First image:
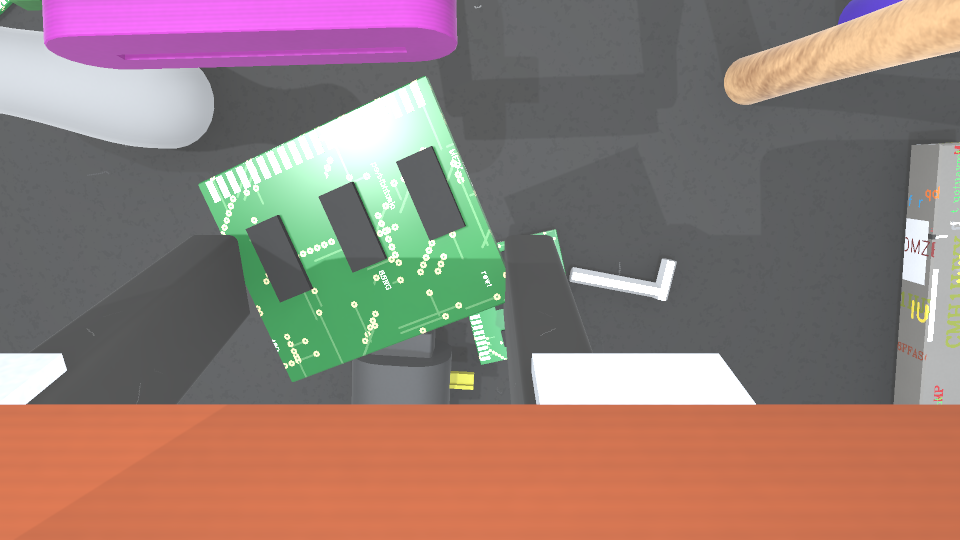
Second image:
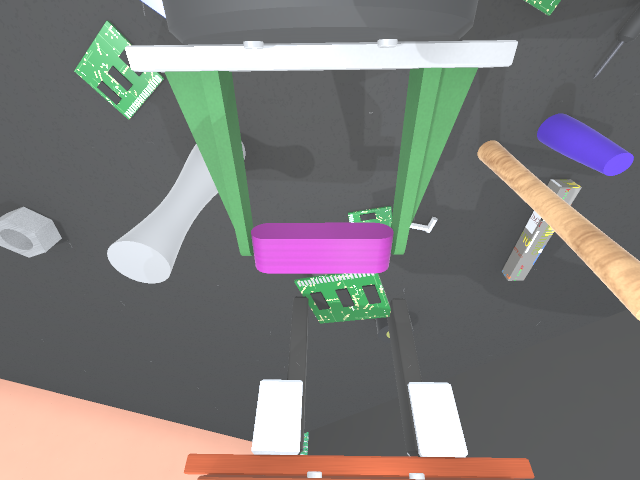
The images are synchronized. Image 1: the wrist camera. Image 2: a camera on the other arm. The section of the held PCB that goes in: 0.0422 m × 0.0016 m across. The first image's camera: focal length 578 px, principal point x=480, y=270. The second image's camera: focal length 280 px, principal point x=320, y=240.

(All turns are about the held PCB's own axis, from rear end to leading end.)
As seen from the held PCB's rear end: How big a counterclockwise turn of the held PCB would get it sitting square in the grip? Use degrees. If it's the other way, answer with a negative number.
-9
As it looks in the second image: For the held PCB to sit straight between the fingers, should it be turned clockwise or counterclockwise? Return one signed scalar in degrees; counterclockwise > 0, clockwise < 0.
9
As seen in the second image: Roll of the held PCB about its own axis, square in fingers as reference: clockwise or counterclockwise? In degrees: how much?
Clockwise, 9 deg
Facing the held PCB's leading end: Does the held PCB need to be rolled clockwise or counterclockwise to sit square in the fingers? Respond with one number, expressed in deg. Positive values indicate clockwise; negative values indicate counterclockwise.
-9
